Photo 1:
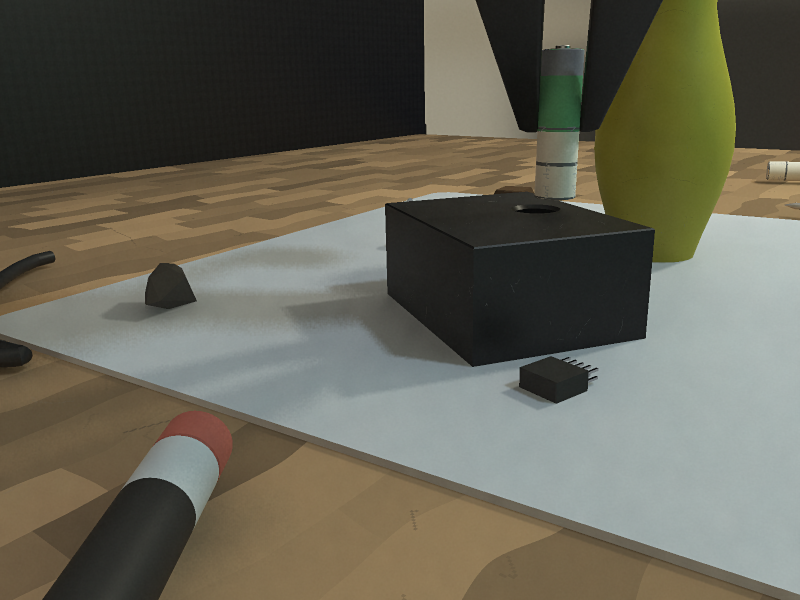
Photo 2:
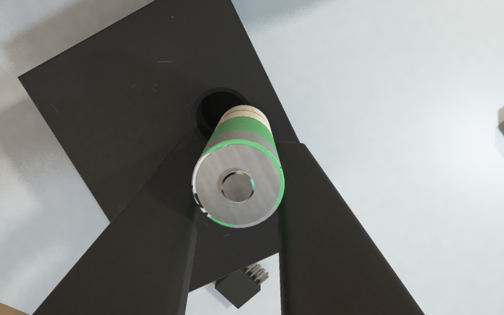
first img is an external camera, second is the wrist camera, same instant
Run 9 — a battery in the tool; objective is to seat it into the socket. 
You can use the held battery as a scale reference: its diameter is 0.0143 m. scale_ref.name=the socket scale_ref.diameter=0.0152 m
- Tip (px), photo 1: (554, 197)
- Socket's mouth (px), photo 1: (535, 208)
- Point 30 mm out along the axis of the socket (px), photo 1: (538, 123)
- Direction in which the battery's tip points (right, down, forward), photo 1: [0.00, 0.96, 0.28]
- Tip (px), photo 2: (244, 130)
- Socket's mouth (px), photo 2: (221, 118)
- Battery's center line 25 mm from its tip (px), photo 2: (241, 150)
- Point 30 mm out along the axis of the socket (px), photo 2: (209, 142)
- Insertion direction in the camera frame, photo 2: [0.01, -0.26, 0.97]
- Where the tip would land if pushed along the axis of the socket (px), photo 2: (244, 127)
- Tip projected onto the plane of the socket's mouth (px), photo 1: (554, 210)
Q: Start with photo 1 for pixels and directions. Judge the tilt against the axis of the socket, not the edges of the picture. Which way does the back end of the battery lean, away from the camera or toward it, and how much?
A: Away from the camera, 2 degrees.
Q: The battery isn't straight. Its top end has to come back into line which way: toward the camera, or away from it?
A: toward
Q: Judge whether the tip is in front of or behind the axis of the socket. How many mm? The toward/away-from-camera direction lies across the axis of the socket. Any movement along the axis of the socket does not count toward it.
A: 2.1 mm in front
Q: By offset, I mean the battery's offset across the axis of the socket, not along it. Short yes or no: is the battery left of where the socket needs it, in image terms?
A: No
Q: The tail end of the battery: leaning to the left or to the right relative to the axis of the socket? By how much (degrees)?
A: 1 degree right
